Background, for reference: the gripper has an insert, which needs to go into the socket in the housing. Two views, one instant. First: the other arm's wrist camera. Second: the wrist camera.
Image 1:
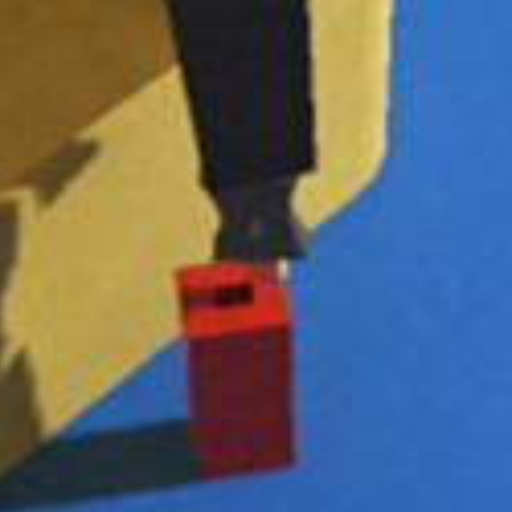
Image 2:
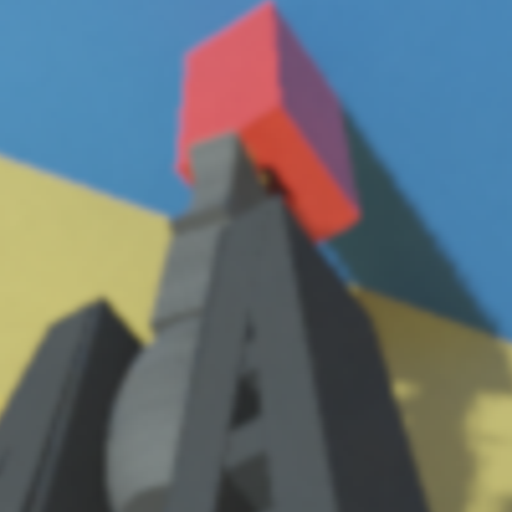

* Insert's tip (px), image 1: (266, 277)
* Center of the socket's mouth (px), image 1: (232, 294)
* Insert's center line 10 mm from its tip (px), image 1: (257, 218)
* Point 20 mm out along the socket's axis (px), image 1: (225, 193)
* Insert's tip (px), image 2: (243, 166)
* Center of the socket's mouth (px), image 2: (269, 193)
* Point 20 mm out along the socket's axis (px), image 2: (273, 286)
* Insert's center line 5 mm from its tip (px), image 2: (238, 194)
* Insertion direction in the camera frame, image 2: [-0.09, -0.42, 0.90]
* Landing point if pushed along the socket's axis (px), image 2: (243, 155)
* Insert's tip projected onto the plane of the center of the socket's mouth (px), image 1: (266, 290)
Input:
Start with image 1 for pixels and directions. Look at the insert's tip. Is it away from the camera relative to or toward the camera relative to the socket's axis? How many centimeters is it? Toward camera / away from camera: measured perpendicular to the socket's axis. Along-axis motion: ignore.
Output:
Away, 0.05 cm
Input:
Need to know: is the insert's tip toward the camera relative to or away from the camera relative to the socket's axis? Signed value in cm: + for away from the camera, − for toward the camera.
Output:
0.05
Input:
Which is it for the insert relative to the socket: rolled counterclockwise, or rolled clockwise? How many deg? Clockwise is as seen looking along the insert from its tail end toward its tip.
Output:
Clockwise, 12°
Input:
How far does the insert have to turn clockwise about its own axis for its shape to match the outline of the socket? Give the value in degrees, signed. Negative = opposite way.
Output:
-12
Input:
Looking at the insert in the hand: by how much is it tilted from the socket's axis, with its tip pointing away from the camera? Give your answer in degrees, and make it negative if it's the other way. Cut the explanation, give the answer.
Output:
-8
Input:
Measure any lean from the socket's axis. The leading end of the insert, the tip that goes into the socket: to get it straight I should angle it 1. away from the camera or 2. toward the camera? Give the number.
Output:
1
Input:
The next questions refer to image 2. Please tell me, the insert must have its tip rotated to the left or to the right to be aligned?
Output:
To the left.
